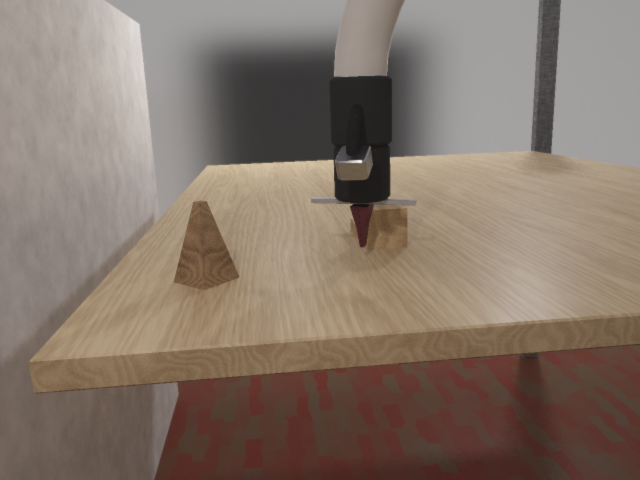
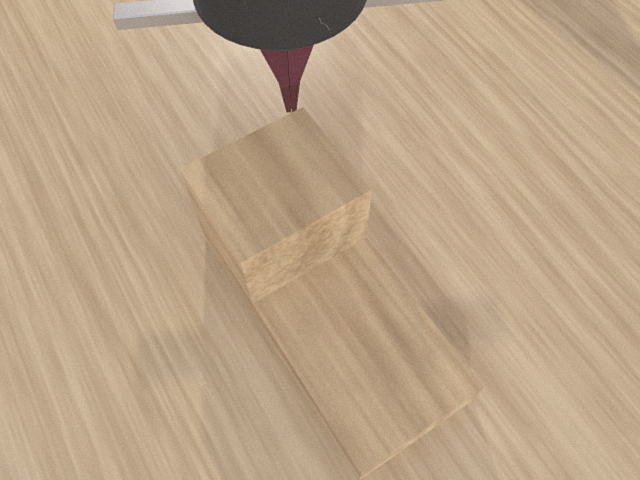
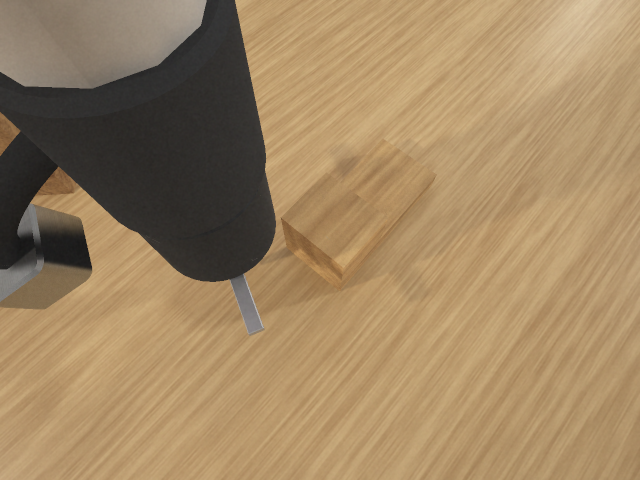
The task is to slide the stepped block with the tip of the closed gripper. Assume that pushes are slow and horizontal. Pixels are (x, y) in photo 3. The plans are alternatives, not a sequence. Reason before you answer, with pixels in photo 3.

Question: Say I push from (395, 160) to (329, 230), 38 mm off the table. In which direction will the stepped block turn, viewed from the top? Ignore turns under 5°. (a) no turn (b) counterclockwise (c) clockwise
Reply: Center of mass: (350, 218)
The line of the push goes through the center of mass.
That leaves almost no lever to turn it.
Answer: a

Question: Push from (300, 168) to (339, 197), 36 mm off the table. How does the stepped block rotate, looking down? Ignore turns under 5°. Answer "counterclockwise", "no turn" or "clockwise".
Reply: Center of mass: (350, 218)
The line of the push goes through the center of mass.
That leaves almost no lever to turn it.
Answer: no turn
